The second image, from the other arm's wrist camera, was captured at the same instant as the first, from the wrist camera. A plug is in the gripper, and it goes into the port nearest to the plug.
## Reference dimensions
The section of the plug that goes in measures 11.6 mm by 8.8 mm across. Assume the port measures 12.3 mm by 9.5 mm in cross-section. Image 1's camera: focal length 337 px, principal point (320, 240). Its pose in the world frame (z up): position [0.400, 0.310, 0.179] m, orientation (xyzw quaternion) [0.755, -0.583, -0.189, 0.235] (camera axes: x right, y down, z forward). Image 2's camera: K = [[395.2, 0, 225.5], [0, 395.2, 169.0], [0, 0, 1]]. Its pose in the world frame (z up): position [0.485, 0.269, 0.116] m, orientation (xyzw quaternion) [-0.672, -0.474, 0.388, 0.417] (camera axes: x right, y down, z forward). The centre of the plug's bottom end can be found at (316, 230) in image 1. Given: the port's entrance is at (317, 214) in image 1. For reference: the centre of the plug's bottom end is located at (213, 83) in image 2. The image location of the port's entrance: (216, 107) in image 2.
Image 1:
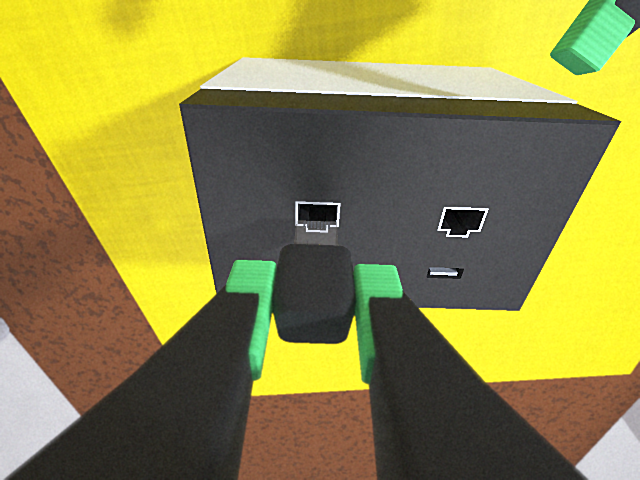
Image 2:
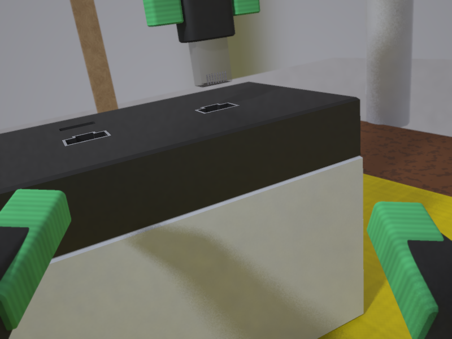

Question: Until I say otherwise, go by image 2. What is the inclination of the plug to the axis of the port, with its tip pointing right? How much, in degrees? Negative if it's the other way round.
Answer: 0
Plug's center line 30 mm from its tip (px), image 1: (313, 304)
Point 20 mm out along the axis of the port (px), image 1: (316, 253)
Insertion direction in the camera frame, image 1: [0.01, -0.57, 0.82]
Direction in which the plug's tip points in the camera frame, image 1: [0.01, -0.57, 0.82]
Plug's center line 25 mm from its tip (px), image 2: (203, 7)
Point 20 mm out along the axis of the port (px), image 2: (208, 50)
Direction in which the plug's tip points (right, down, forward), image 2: [0.13, 0.93, 0.35]
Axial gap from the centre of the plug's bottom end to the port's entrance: 8.6 mm
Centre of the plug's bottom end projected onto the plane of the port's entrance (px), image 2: (216, 107)
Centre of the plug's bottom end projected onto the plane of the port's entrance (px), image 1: (317, 215)
